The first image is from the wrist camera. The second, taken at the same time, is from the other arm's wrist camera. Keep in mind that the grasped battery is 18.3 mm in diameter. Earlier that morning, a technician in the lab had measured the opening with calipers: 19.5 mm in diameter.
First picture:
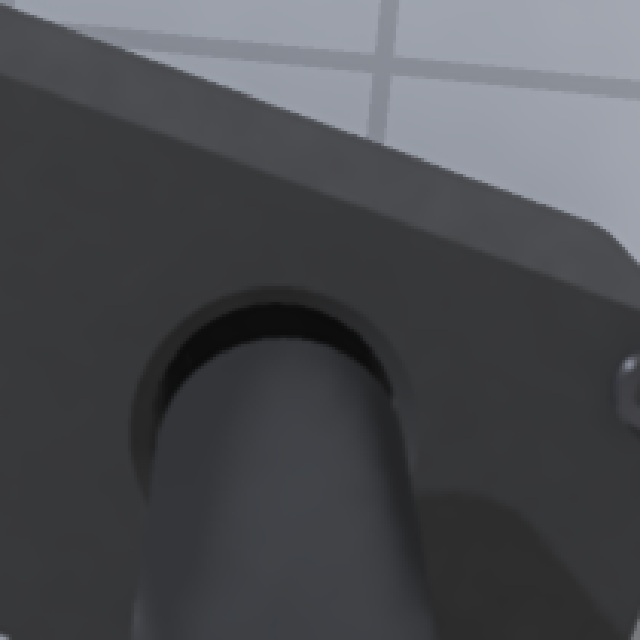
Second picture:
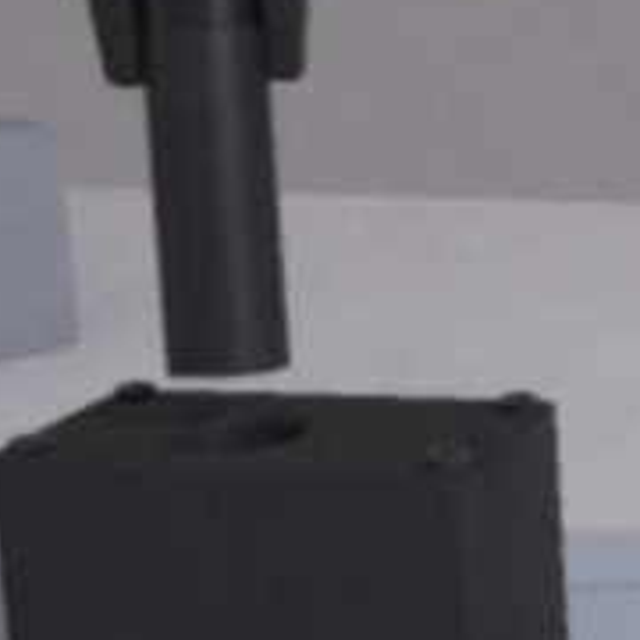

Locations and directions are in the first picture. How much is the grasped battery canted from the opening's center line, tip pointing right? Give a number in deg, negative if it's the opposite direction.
0
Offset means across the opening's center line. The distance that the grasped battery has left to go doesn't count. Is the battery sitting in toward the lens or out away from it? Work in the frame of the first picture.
in
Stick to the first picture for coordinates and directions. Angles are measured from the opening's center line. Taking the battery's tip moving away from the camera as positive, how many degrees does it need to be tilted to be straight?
8°
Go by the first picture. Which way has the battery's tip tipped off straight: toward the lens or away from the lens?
Toward the lens, by 8°.
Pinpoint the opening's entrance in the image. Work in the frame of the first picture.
(274, 431)
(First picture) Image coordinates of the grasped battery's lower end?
(281, 456)
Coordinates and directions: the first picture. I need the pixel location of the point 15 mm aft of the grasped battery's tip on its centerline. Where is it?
(282, 552)
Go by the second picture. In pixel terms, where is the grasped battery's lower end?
(229, 371)
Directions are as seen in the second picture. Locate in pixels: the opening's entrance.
(238, 431)
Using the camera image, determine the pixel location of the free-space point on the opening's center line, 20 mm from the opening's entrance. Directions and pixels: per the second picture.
(227, 305)
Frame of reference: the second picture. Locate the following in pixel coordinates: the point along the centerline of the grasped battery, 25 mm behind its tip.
(217, 208)
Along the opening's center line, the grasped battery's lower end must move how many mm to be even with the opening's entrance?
9.7 mm
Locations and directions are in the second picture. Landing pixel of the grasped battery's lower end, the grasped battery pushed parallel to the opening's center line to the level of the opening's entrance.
(235, 433)
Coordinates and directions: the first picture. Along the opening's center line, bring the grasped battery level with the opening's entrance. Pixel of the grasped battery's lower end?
(280, 420)
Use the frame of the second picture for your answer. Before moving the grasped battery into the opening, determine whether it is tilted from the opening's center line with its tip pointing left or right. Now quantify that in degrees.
1 degree left
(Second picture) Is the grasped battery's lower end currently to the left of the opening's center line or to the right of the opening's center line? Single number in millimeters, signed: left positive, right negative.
0.6
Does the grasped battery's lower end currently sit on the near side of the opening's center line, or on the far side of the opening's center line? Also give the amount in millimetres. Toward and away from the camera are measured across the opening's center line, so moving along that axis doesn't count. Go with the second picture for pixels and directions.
0.7 mm to the near side
